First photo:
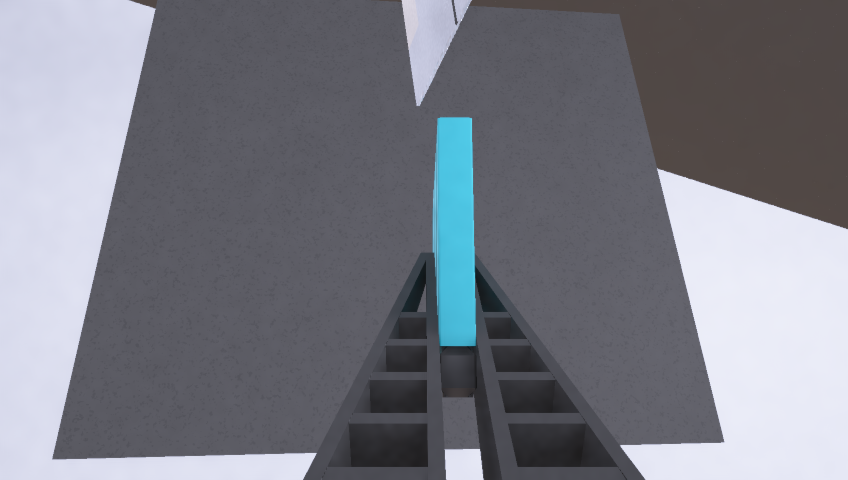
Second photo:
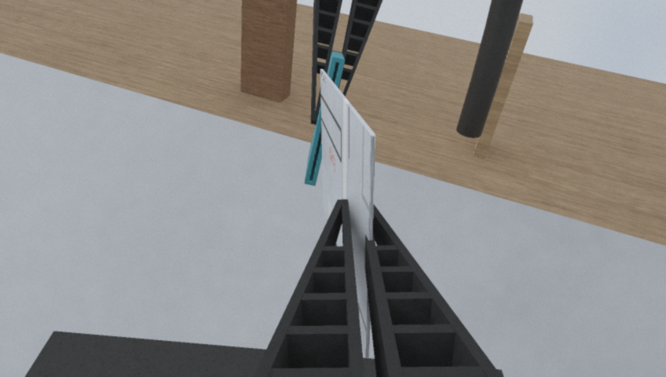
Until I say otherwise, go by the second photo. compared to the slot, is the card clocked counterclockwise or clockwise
counterclockwise
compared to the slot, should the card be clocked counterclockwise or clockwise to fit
clockwise
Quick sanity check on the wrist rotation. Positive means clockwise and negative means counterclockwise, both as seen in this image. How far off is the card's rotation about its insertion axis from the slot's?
-14°
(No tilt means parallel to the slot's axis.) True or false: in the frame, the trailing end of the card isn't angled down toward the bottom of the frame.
False
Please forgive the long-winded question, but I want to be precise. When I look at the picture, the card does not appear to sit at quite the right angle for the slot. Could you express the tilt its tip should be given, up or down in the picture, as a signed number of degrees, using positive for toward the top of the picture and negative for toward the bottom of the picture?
-2°
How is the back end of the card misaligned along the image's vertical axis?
Tilted down
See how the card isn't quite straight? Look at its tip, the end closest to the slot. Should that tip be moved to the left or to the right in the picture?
Right
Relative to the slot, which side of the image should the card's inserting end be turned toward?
Right
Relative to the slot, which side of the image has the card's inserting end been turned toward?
Left
